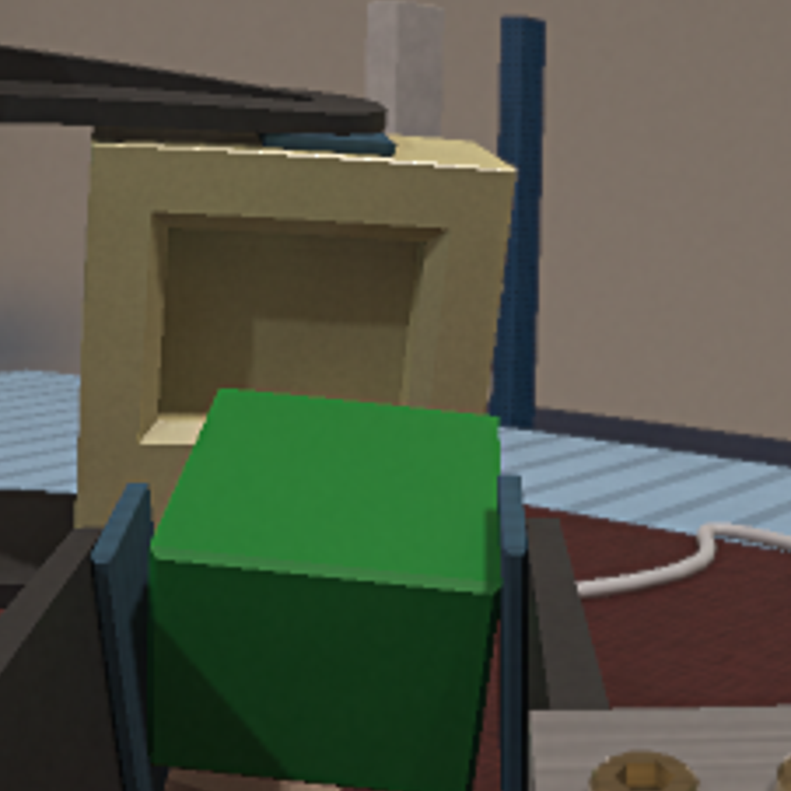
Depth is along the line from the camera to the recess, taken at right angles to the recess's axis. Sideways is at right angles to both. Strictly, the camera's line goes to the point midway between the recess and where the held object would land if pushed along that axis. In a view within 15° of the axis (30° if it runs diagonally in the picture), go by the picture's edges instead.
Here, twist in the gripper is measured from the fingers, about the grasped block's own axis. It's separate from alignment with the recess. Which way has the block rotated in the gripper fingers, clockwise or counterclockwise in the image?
Clockwise
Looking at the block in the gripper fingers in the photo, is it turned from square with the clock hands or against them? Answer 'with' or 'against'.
with
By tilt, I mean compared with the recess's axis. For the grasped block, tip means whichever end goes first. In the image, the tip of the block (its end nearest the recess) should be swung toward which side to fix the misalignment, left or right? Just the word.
left
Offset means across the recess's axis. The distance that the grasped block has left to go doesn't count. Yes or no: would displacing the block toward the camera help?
Yes
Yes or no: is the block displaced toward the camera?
No
